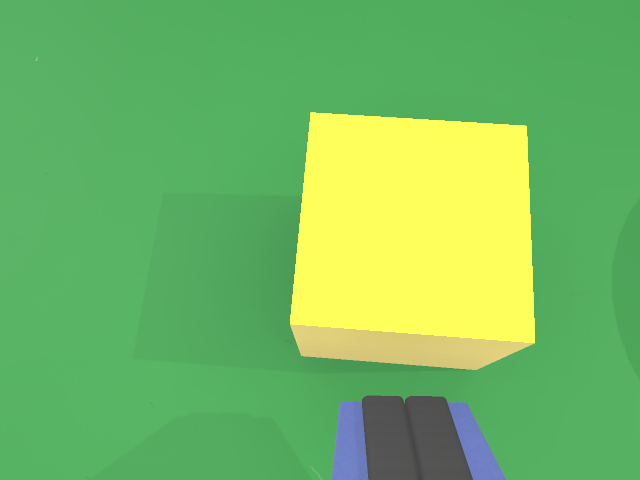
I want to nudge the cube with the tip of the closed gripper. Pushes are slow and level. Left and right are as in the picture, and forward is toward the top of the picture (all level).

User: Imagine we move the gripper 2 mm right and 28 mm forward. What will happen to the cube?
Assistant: It slides along with almost no turn.

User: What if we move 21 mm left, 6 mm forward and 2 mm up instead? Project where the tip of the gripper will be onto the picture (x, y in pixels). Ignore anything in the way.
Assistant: (289, 419)
